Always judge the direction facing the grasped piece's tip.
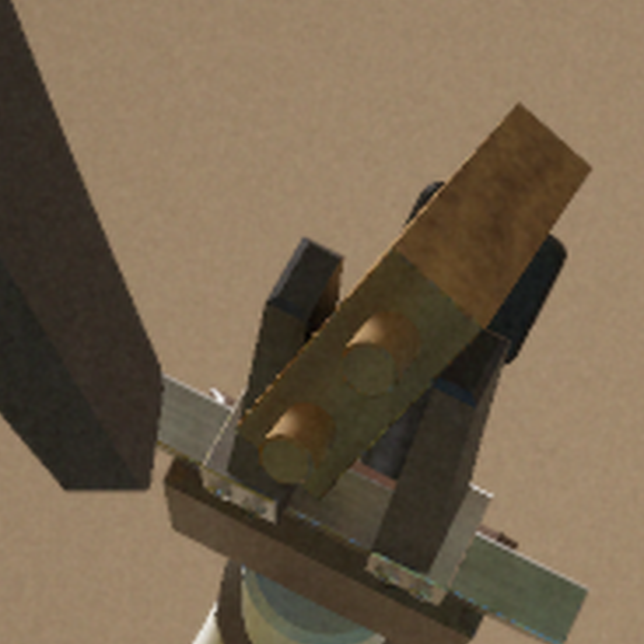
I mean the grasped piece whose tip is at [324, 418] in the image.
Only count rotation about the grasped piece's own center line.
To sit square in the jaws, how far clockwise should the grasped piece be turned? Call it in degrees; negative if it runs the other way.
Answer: -16
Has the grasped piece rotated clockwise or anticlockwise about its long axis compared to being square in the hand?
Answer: Clockwise
